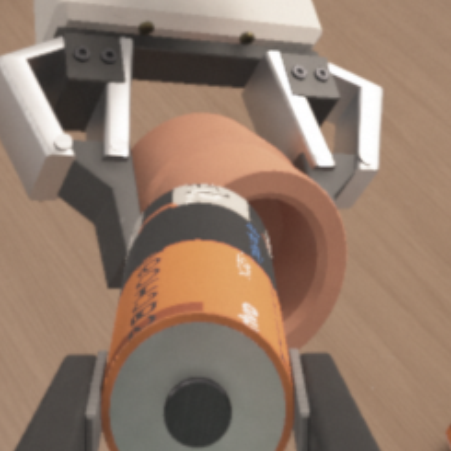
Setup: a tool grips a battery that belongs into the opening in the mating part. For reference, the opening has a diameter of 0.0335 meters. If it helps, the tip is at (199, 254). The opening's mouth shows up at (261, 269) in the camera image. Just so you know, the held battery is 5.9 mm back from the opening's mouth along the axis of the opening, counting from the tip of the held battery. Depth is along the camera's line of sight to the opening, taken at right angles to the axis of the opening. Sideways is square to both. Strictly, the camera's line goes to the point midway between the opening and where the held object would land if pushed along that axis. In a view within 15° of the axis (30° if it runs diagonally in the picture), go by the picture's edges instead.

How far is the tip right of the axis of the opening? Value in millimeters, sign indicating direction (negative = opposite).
-7.7

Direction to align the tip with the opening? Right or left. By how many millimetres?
7.7 mm right

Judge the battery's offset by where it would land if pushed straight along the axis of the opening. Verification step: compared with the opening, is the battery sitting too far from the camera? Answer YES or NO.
NO

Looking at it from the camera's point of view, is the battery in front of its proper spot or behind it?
front

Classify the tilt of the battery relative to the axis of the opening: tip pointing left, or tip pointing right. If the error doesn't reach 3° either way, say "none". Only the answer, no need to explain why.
right

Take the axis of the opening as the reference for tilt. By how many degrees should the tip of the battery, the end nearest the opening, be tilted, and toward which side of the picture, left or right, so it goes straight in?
16° to the left
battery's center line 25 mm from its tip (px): (198, 306)
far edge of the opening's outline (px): (301, 311)
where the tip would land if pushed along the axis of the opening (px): (190, 244)
